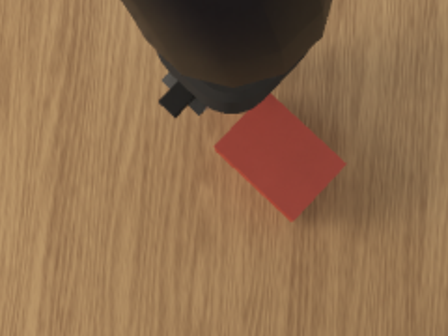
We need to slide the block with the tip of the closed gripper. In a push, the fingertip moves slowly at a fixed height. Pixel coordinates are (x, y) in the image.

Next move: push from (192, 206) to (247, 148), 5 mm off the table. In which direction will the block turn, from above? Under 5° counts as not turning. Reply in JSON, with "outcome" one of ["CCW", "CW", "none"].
{"outcome": "CW"}
